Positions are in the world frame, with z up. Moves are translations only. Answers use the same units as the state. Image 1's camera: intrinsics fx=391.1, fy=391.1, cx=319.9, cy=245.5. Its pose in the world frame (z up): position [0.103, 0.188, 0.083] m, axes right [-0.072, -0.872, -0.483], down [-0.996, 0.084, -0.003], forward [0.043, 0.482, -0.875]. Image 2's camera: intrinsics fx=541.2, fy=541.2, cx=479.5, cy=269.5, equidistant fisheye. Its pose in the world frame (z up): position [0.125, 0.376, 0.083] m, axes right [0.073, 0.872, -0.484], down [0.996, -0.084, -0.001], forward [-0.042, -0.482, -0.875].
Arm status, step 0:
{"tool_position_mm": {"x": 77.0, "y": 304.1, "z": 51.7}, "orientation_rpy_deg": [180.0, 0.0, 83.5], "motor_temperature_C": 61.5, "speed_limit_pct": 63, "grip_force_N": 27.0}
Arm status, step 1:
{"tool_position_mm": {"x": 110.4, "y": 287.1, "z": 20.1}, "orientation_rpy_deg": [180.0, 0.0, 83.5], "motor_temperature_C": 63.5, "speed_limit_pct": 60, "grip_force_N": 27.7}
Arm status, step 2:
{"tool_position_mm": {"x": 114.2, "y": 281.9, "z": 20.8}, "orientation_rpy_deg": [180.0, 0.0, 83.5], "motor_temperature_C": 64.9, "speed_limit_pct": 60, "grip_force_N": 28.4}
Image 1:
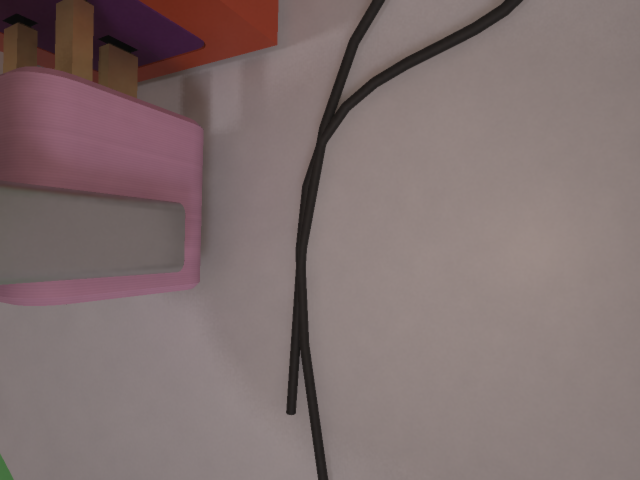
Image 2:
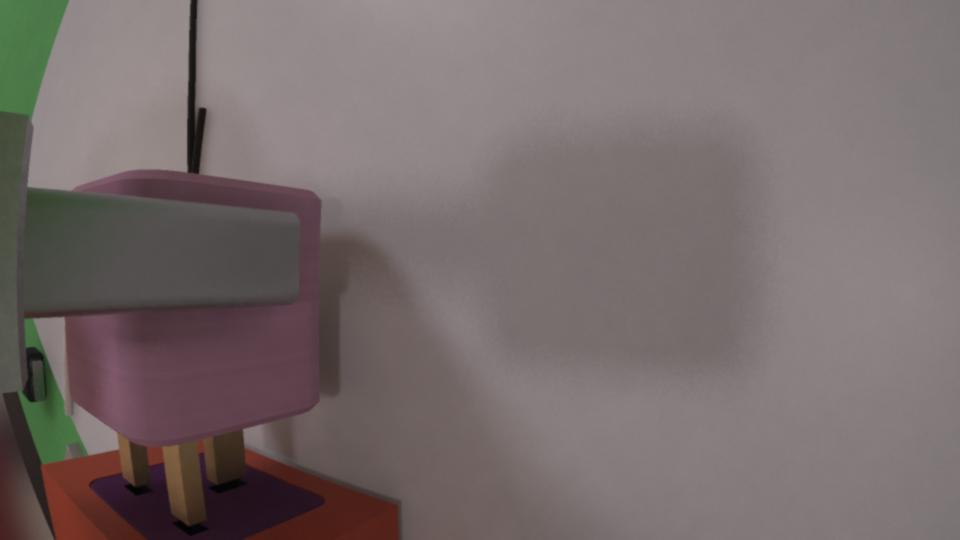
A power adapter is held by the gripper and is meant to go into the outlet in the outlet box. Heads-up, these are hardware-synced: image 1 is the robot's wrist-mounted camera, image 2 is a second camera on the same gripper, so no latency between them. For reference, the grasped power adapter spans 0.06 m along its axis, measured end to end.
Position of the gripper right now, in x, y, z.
{"x": 114.2, "y": 281.9, "z": 20.8}
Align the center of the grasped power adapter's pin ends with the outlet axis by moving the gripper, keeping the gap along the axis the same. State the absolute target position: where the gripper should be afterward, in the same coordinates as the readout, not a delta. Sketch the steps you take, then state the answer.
Now at {"x": 114.2, "y": 281.9, "z": 20.8}
Move by {"x": 0.0, "y": 0.1, "z": 0.1}
x: 114.2 + 0.0 = 114.2
y: 281.9 + 0.1 = 282.0
z: 20.8 + 0.1 = 20.9
So: {"x": 114.2, "y": 282.0, "z": 20.9}
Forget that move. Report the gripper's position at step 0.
{"x": 77.0, "y": 304.1, "z": 51.7}
